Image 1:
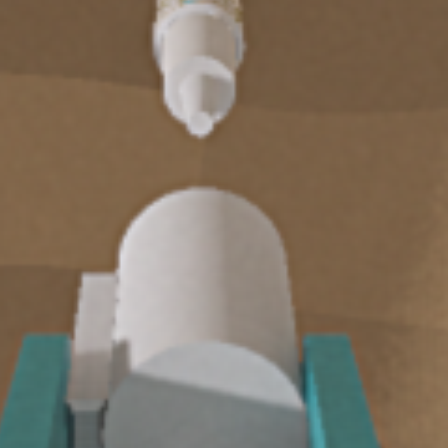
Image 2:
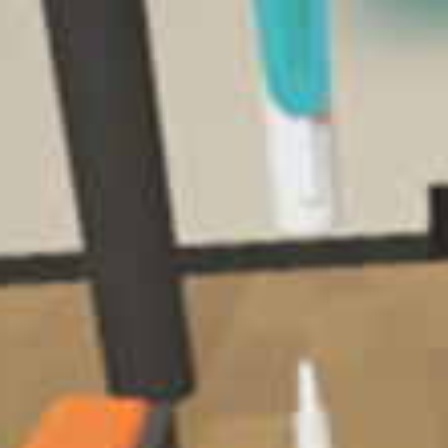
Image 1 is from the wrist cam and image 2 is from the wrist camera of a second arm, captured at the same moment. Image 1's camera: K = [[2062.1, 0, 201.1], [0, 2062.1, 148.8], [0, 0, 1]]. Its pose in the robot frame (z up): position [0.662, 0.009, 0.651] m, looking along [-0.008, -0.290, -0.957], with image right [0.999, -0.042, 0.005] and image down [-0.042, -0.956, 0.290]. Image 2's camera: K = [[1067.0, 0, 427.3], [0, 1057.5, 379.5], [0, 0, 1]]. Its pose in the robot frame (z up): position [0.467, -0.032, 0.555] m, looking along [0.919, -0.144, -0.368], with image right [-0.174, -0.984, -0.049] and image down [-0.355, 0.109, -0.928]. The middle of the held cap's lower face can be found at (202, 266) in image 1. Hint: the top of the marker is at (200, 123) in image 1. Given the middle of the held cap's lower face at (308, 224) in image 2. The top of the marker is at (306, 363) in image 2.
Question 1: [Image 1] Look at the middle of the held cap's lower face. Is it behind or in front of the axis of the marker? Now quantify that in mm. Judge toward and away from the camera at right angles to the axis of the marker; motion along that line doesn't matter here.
2.9 mm behind
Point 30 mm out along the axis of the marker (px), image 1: (201, 241)
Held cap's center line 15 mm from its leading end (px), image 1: (204, 345)
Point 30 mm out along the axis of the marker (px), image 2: (291, 211)
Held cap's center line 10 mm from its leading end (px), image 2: (303, 170)
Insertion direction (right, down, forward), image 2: [0.05, 0.93, 0.37]
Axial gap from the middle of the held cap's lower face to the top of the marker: 27.2 mm
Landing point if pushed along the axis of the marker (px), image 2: (321, 362)
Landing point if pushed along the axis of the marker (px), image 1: (200, 156)
